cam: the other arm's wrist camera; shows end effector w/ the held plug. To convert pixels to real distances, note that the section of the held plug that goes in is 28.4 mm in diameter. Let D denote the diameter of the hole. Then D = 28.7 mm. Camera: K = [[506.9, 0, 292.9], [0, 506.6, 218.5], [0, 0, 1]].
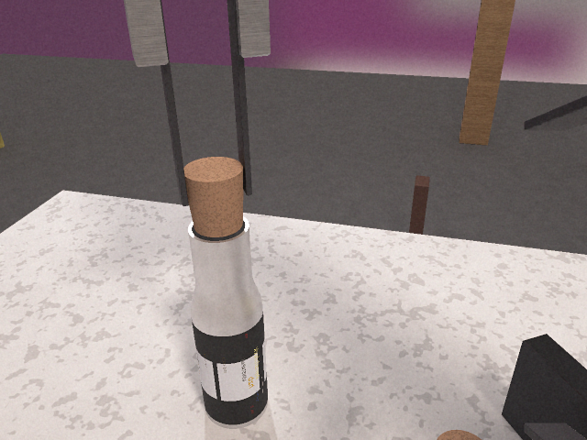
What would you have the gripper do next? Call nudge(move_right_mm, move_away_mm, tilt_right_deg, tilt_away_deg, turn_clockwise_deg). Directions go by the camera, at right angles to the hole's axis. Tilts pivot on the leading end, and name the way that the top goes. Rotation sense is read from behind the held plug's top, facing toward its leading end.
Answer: nudge(0.0, -0.1, 0, 0, 0)
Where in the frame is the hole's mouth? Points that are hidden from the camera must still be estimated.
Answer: [218, 226]
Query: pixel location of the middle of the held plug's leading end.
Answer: [218, 224]
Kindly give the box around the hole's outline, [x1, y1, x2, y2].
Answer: [191, 213, 245, 241]
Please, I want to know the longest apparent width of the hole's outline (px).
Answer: 54 px
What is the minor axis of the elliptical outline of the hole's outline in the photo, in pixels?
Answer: 27 px
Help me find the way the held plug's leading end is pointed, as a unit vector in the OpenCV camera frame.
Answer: [0.01, 0.86, 0.51]
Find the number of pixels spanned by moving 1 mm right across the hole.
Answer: 1.9
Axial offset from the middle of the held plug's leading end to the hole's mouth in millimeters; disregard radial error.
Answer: 1.3 mm
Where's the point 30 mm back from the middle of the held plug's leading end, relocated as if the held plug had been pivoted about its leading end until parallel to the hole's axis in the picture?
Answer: [213, 173]
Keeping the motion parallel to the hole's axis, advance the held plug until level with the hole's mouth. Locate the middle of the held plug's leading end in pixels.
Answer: [218, 226]
